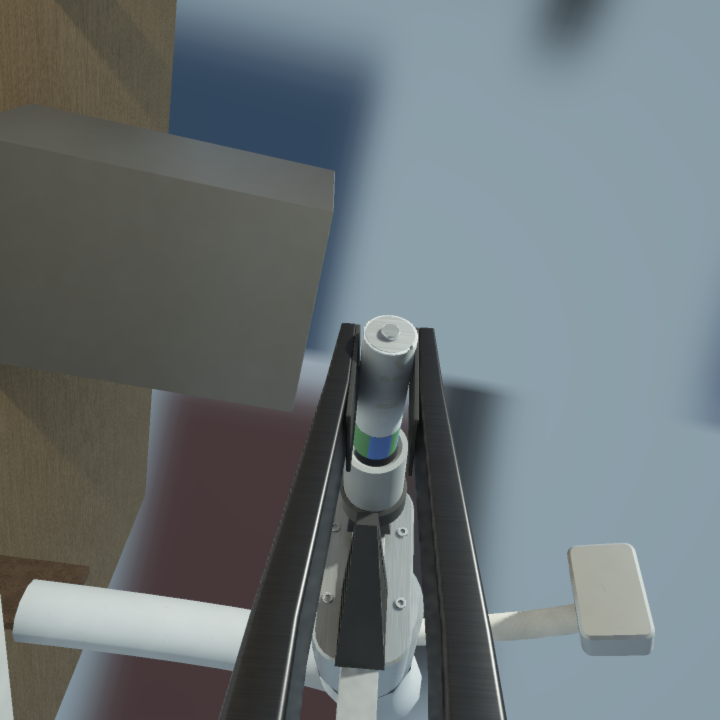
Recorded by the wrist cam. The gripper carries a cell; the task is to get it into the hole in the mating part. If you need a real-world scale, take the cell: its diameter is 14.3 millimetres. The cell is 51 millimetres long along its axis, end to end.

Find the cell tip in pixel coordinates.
(374, 441)

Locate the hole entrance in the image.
(375, 445)

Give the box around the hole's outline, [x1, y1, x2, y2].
[352, 426, 398, 465]

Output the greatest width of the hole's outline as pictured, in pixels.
46 px

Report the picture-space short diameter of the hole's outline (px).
39 px

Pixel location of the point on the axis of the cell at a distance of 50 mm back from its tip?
(390, 333)

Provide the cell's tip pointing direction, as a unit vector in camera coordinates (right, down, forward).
[-0.06, 0.66, 0.75]

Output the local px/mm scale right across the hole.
2.9

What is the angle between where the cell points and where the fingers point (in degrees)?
86 degrees

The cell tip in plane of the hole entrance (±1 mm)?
No

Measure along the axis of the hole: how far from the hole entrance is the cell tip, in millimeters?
11.6 mm

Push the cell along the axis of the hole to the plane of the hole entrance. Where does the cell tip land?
(374, 460)

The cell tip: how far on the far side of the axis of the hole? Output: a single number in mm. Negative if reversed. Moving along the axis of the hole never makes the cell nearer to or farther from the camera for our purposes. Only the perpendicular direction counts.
-6.2

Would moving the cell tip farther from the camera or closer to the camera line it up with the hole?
Farther

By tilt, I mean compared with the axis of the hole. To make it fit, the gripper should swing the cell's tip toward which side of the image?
Right
